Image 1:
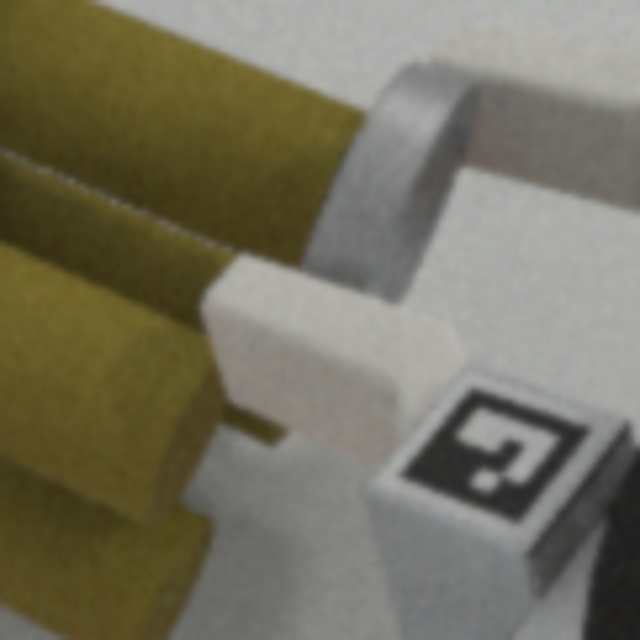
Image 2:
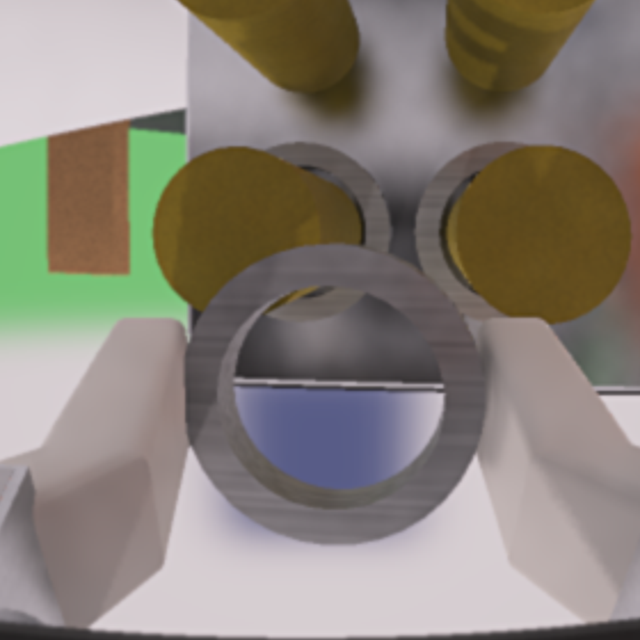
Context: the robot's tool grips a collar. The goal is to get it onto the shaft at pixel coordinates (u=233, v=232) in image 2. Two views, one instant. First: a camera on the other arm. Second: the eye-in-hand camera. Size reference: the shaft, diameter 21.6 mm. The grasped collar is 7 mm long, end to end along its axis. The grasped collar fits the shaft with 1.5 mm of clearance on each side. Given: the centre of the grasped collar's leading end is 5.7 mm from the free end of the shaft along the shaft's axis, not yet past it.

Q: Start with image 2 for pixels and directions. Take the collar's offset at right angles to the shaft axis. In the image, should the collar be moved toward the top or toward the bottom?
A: Top
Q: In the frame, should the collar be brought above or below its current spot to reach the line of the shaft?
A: Above
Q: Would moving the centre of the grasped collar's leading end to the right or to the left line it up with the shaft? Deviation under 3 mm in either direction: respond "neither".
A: Left
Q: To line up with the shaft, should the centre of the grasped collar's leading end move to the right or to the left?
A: Left
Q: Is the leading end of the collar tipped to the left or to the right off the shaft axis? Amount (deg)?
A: Right, 0.5°
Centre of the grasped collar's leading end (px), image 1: [353, 205]
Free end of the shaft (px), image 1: [339, 199]
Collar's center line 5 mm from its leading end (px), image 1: [396, 222]
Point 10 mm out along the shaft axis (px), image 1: [417, 232]
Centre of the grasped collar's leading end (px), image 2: [337, 388]
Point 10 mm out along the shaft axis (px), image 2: [210, 233]
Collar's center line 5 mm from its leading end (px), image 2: [331, 397]
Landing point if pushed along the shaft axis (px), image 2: [343, 378]
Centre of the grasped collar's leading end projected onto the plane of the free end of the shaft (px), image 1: [305, 184]
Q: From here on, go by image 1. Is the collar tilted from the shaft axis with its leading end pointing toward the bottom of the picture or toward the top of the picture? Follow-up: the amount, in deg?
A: Down, 0.4°
